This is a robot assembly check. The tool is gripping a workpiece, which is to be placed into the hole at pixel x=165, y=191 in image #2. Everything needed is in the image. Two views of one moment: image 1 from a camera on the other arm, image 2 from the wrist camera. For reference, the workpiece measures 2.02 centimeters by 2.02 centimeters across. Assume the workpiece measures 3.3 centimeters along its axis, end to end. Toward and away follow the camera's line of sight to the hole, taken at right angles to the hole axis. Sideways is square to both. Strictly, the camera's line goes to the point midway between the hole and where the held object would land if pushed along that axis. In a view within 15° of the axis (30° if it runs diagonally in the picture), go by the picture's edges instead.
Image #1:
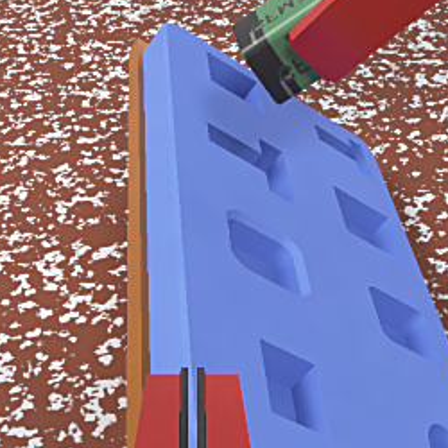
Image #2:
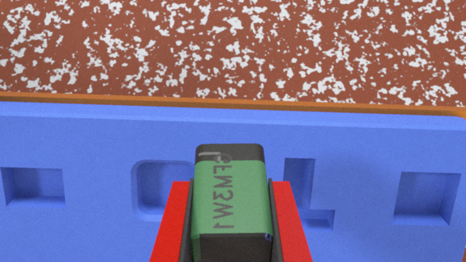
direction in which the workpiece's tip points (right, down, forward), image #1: [-0.82, 0.49, 0.30]
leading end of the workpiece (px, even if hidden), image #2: [229, 166]

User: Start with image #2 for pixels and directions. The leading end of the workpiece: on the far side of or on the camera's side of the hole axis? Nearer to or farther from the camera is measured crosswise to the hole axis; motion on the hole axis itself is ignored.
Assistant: camera's side

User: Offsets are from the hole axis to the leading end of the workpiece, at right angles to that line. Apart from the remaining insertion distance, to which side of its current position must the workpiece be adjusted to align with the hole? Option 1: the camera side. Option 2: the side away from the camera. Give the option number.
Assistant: 2
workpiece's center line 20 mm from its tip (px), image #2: [230, 218]

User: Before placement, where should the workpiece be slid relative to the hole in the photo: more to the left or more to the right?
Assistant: It should be slid more to the left.
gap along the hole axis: 35.6 mm

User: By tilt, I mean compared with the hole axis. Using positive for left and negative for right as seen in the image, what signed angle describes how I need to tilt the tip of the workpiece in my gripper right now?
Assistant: -4°

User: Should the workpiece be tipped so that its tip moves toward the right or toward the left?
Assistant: Its tip should move toward the right.
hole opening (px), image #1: [268, 252]

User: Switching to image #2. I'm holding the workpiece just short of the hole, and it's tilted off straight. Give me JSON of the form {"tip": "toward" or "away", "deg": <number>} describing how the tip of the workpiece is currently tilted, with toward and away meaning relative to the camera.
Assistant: {"tip": "toward", "deg": 21}
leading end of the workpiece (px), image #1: [254, 65]
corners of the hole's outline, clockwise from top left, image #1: [230, 209], [295, 244], [307, 296], [238, 260]
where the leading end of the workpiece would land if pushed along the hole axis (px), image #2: [229, 128]
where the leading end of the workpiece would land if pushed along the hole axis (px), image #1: [182, 160]
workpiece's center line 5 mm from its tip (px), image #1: [270, 55]

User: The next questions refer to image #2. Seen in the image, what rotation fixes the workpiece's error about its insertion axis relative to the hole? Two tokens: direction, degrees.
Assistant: clockwise 2
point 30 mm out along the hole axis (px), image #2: [154, 232]
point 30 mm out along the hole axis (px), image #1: [336, 175]
